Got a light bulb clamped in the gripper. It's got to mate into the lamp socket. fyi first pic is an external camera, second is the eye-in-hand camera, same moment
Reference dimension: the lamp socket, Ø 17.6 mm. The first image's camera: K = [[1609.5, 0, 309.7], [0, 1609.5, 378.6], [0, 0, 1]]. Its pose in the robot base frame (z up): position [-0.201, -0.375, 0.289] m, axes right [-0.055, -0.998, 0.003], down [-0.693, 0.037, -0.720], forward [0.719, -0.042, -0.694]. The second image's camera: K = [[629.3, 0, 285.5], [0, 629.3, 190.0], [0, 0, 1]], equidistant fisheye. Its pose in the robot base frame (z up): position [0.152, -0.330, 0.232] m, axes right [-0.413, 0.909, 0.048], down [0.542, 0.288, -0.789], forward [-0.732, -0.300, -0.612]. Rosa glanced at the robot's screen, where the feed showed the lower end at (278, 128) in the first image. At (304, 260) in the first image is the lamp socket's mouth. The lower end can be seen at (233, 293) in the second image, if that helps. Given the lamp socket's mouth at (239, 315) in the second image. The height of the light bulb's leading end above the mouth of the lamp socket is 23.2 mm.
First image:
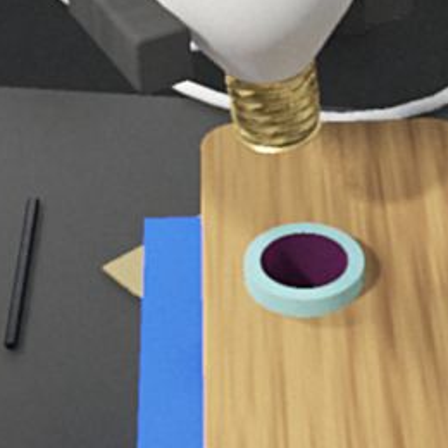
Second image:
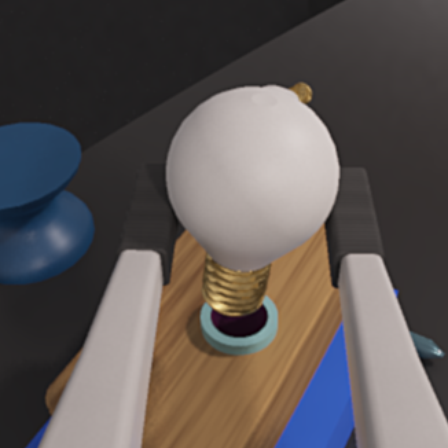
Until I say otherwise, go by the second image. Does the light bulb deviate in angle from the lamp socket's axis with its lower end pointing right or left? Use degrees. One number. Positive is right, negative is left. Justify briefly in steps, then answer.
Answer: Lower end at (233, 293)
50 mm back along its center line: (259, 132)
If it were straight, that would be at (231, 131)
The difference has a component of 27.3 px right
At about 4.73 px/mm, that's 27.3 / 4.73 = 5.8 mm
Its top leans asin(5.8 / 50) = 7° that way, so its lower end points left
Final answer: -7
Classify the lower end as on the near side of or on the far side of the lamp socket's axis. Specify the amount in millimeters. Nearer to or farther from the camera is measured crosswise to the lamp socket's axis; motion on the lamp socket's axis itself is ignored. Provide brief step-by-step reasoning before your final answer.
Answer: The second image: lower end at (233, 293), lamp socket at (239, 315)
The first image: lower end at (278, 128), lamp socket at (304, 260)
Let g be the gap along the axis, d the offset away from the second image's camera, and s the offset to the right in the second image
s ≈ -1.7 mm
In the second image it looks 5.8 mm out along the axis: 0.65 g + 0.76 d + 0.01 s = 5.8
In the first image it looks 25.1 mm out along the axis: 0.77 g - 0.55 d - 0.33 s = 25.1
Solving: g = 23.2 mm, d = -12.2 mm
Final answer: near side, 12.2 mm
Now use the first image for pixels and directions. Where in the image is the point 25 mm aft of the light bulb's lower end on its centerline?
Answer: (262, 18)
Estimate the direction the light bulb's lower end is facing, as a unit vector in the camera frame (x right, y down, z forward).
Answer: [0.10, 0.67, 0.73]
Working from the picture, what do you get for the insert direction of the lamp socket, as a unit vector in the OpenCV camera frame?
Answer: [0.00, 0.72, 0.69]
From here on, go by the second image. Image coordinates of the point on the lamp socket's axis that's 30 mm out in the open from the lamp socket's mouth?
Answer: (239, 242)
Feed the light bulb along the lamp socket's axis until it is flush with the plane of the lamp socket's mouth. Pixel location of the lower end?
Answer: (234, 347)
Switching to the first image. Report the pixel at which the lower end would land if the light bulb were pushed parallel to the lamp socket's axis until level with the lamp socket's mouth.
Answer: (279, 223)
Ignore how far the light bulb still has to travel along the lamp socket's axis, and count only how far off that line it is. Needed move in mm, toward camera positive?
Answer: 11.4 mm
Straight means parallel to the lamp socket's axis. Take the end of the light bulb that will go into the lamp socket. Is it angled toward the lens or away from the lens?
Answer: Away from the lens
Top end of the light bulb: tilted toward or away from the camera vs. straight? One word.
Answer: toward
